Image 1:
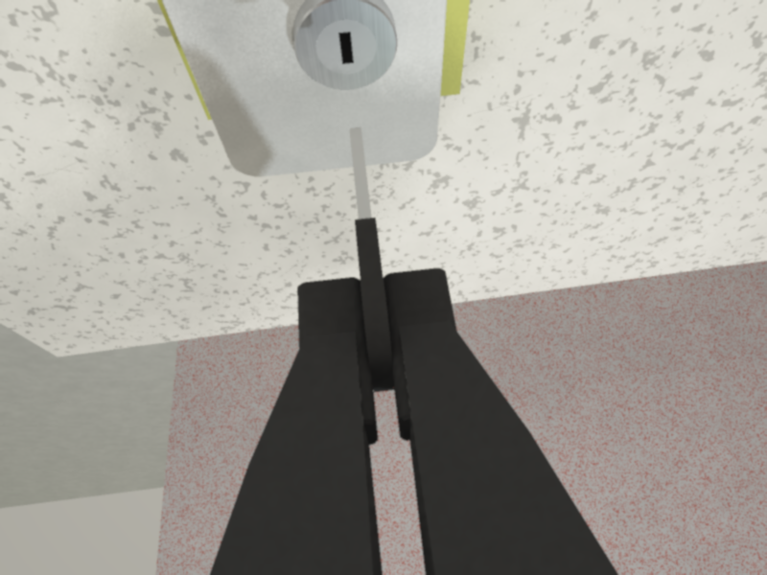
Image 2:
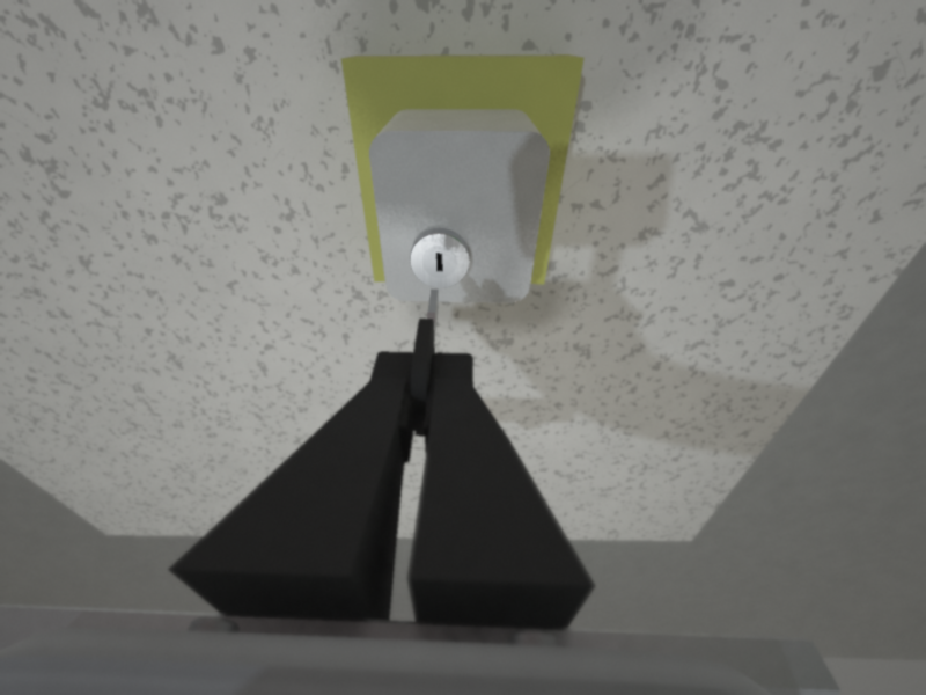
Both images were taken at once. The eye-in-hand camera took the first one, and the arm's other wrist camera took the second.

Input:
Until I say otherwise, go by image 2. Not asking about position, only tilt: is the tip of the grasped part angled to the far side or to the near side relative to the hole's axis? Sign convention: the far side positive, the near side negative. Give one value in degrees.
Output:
0
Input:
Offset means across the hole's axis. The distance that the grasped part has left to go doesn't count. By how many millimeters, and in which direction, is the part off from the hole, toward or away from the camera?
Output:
1.5 mm toward the camera
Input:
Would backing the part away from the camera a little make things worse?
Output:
No
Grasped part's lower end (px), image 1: [355, 131]
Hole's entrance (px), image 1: [346, 48]
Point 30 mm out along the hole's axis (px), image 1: [356, 144]
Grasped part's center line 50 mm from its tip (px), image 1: [380, 355]
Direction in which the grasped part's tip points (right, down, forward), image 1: [-0.11, -0.87, 0.49]
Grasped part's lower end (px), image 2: [435, 292]
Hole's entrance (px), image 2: [439, 262]
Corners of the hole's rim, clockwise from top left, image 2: [435, 252], [442, 252], [443, 271], [436, 271]
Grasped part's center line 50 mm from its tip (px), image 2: [421, 402]
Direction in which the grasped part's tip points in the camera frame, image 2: [0.04, -0.64, 0.77]
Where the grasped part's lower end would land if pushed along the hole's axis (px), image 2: [439, 258]
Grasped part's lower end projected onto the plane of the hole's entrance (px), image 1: [347, 54]
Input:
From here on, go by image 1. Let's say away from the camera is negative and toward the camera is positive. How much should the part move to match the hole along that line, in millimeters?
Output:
+1.5 mm
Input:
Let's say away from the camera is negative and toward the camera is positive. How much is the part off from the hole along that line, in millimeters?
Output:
-1.5 mm
